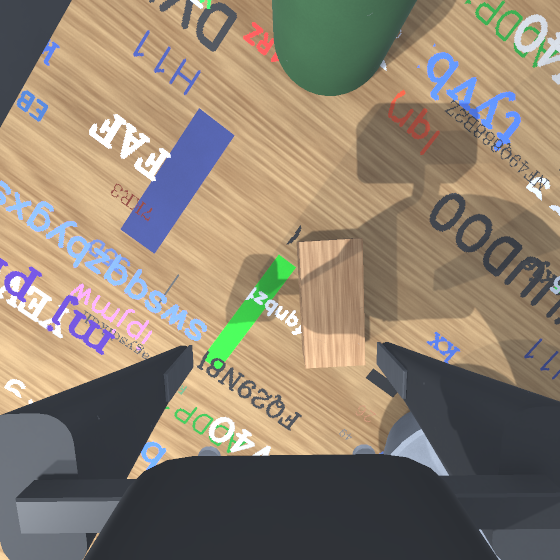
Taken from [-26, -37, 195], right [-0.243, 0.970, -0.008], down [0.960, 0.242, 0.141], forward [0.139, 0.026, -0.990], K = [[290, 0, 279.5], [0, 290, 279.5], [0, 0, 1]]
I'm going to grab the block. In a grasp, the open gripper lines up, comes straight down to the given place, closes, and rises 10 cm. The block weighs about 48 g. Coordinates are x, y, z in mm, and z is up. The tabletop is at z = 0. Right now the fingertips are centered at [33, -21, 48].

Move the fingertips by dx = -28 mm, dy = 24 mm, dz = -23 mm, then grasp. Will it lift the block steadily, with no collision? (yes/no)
yes
